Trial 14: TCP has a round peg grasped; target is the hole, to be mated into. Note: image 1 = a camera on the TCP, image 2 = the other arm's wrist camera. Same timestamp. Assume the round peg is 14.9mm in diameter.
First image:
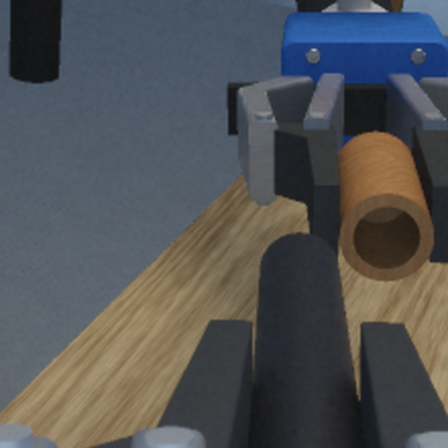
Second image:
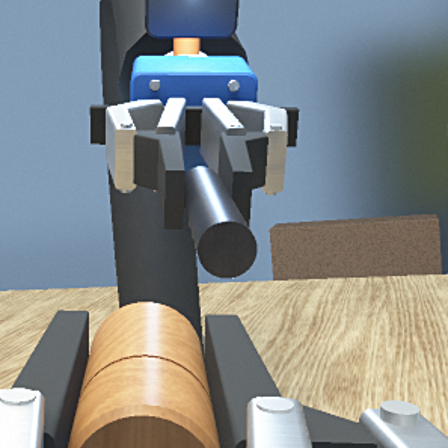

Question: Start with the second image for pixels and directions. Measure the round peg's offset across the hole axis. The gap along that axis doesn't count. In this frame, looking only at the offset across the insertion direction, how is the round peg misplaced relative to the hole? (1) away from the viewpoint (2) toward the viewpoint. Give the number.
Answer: 2
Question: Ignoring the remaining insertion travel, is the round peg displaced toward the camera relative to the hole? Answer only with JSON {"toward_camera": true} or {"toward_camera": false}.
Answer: {"toward_camera": true}
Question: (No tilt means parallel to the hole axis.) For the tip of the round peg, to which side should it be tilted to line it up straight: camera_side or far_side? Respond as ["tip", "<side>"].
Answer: ["tip", "camera_side"]
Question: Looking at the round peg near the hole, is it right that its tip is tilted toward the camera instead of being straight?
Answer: No
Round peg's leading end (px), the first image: (299, 270)
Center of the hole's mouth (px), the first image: (386, 238)
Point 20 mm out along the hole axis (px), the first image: (392, 271)
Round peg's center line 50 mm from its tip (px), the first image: (303, 383)
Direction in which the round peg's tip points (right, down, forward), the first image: [0.02, -0.28, 0.96]
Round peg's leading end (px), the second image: (227, 250)
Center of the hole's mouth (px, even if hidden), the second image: (146, 356)
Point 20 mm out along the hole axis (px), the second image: (146, 326)
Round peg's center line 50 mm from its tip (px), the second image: (209, 208)
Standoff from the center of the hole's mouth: 49 mm
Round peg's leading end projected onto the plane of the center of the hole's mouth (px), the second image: (250, 299)
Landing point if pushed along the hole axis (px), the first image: (301, 188)
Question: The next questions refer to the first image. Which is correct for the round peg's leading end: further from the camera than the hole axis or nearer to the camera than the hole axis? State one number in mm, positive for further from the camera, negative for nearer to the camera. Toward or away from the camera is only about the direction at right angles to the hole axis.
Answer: -14
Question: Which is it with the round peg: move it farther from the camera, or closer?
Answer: Move it farther from the camera, 14 mm.
